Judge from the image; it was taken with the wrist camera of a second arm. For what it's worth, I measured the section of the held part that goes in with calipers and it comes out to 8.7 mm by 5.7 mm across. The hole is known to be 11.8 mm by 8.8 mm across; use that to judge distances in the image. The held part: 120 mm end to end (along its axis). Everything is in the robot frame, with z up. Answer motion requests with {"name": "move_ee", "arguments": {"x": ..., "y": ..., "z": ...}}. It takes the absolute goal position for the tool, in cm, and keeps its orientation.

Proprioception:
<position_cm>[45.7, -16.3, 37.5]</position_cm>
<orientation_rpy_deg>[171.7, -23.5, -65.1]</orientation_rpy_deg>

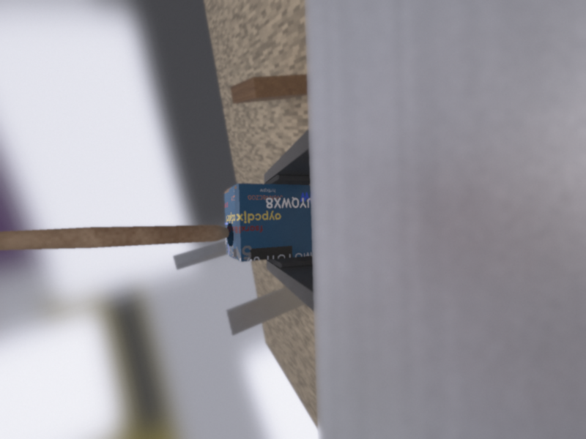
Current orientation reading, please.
[171.7, -23.5, -65.1]
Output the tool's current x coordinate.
45.7
